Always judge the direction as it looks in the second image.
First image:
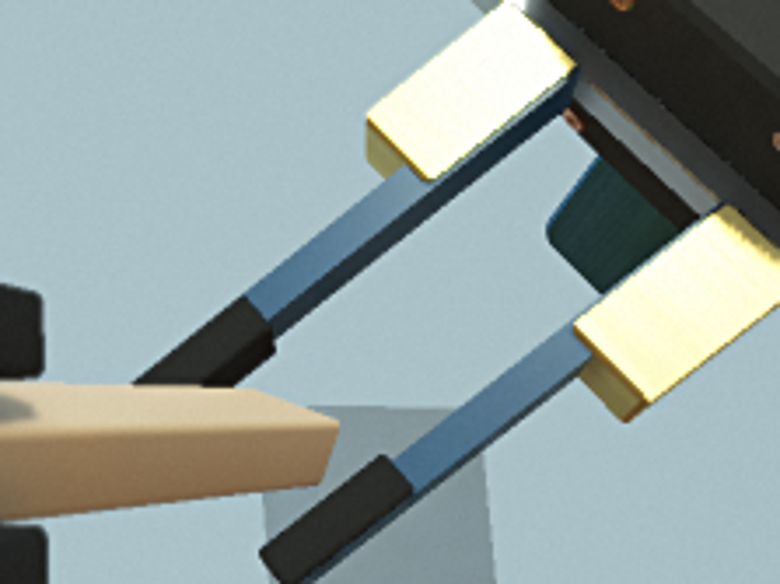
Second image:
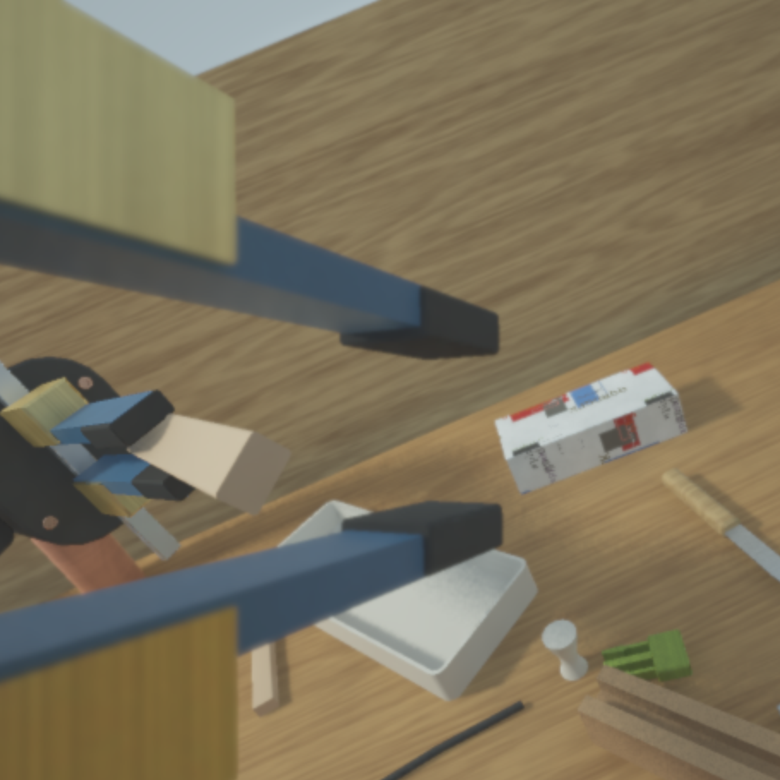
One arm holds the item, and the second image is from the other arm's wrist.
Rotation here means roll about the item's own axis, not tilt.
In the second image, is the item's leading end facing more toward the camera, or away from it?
toward
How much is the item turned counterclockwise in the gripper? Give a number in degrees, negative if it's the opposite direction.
+21
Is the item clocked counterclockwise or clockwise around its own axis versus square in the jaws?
counterclockwise
